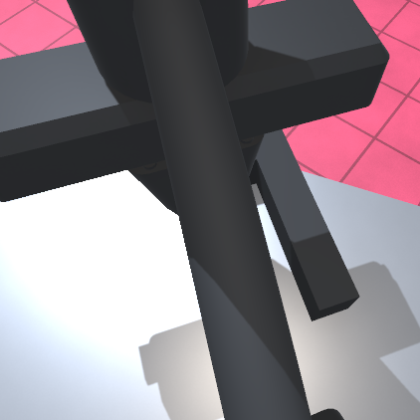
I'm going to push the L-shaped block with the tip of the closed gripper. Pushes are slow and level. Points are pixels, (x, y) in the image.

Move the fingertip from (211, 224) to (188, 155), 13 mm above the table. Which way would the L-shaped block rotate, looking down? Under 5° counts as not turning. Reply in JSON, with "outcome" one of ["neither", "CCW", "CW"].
{"outcome": "CW"}
